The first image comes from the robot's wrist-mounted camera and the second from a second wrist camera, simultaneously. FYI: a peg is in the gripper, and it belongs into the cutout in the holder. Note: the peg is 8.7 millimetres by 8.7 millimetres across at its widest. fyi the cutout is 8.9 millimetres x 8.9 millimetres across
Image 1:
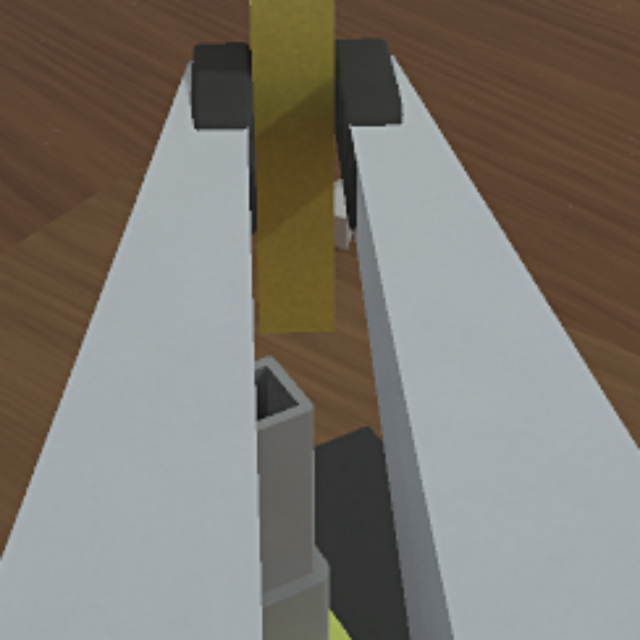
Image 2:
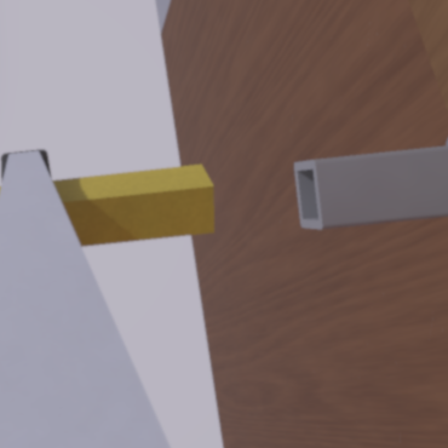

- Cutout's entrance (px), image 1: (253, 395)
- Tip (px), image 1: (295, 309)
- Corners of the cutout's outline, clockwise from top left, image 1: (207, 387), (266, 365), (299, 405), (238, 428)
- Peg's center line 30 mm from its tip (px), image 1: (291, 86)
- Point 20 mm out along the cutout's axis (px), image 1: (249, 268)
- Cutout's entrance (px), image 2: (307, 194)
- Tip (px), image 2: (207, 197)
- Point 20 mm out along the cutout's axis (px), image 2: (194, 206)
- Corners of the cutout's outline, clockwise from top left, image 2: (297, 170), (313, 169), (318, 220), (302, 219)
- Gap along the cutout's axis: 19.3 mm
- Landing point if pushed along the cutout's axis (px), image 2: (324, 186)
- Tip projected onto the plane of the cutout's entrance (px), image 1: (296, 435)
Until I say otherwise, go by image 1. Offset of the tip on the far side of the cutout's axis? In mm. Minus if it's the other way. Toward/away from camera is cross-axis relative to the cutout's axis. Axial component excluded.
-7.3
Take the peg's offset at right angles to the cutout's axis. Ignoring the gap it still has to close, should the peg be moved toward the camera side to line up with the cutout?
No
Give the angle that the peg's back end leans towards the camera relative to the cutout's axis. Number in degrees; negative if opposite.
0
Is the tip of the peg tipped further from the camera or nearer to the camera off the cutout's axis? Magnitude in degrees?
0 deg
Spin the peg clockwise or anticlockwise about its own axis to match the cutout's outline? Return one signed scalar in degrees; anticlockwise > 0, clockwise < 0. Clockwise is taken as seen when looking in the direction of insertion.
+27
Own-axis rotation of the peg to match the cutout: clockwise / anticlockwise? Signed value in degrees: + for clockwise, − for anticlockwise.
-27
